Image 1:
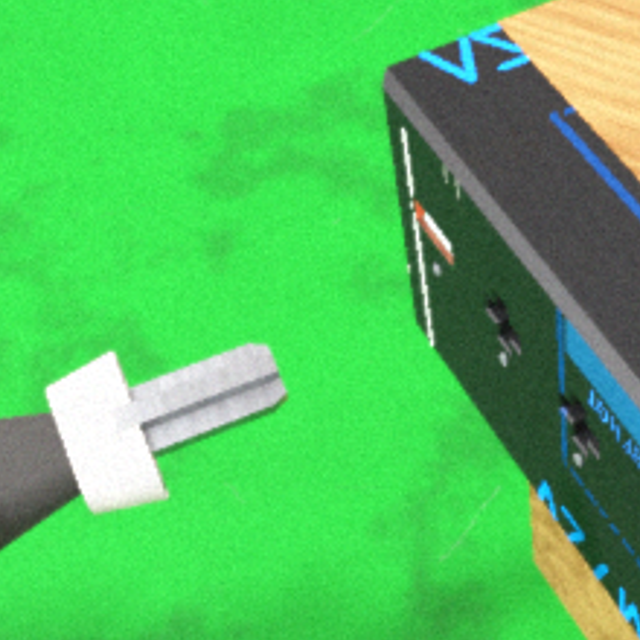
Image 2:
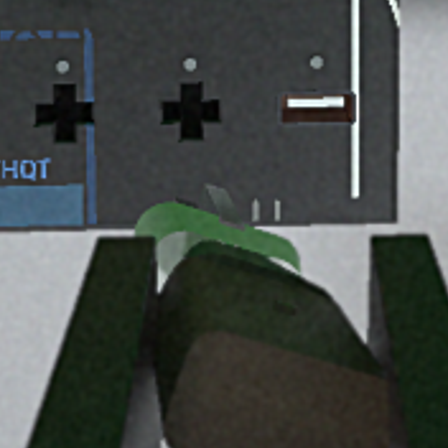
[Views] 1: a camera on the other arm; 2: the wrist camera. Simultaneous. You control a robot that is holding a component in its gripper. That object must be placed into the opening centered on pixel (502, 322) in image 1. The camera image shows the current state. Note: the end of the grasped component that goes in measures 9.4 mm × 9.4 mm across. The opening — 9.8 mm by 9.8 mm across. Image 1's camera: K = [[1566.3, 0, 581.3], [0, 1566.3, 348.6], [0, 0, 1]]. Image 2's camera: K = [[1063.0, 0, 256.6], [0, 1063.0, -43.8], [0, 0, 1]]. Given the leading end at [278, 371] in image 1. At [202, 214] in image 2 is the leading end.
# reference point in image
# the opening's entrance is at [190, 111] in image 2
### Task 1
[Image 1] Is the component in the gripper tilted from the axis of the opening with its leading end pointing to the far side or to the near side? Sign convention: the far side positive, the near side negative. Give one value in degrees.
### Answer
-7
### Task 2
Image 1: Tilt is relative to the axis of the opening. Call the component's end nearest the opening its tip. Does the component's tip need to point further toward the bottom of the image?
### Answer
No
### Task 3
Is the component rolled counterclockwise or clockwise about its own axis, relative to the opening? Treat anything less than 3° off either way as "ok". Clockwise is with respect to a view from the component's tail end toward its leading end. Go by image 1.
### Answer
clockwise
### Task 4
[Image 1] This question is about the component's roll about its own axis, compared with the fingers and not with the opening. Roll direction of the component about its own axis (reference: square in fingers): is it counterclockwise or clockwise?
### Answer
clockwise
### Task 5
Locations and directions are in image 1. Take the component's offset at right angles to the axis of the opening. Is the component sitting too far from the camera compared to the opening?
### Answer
No
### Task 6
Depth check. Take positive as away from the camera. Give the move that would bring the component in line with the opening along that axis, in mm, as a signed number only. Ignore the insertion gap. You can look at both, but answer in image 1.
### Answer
+4.4
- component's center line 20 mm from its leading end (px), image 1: [134, 426]
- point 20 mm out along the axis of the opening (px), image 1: [377, 379]
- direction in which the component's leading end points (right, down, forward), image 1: [0.91, -0.36, 0.21]
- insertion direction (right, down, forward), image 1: [0.86, -0.40, 0.32]
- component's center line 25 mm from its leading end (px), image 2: [223, 267]
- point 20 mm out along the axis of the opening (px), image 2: [188, 140]
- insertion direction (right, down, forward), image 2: [-0.04, -0.08, 1.00]
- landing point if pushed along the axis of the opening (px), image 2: [204, 153]
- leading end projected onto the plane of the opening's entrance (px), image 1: [492, 278]
